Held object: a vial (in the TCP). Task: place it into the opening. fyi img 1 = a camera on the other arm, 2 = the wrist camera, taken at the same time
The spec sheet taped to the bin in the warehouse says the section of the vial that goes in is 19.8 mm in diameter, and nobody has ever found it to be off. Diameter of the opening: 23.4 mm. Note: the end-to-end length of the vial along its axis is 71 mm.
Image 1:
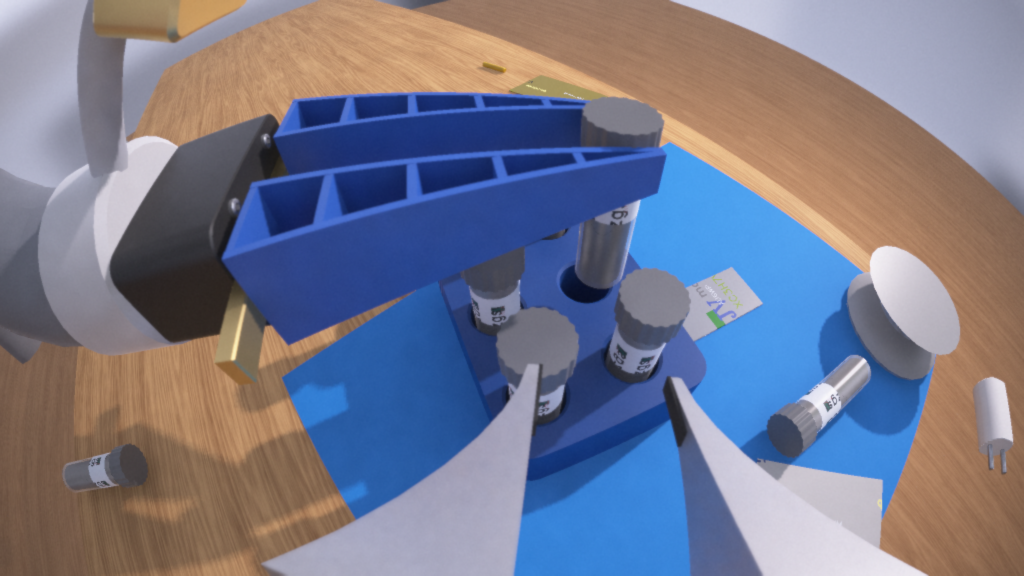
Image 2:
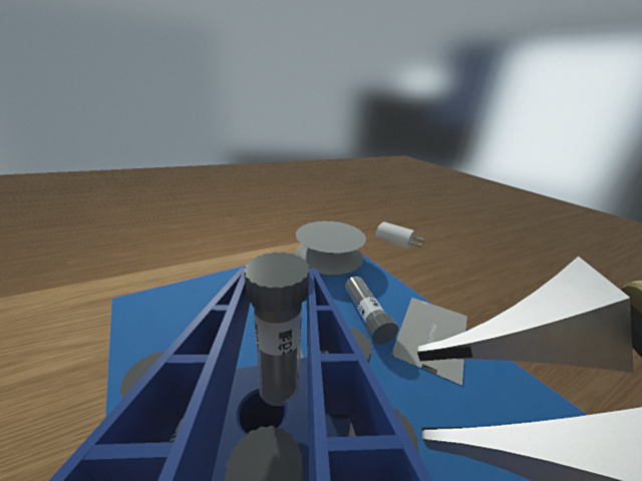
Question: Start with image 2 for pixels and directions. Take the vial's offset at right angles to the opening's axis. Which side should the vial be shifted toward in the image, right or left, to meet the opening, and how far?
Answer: Left, 9 mm
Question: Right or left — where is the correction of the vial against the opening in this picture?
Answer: Left
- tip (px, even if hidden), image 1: (598,271)
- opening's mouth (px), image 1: (585,280)
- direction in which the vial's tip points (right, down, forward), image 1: [0.04, 0.62, 0.78]
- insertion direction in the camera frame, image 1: [0.04, 0.62, 0.78]
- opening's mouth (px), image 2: (262,410)
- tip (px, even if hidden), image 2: (279,387)
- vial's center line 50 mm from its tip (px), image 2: (278,311)
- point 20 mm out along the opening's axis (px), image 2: (260,386)
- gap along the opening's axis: 17 mm
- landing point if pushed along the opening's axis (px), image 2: (279,407)
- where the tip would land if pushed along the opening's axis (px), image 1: (594,295)
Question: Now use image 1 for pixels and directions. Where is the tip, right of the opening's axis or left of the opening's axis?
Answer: right
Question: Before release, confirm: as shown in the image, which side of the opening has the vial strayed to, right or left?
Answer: Right
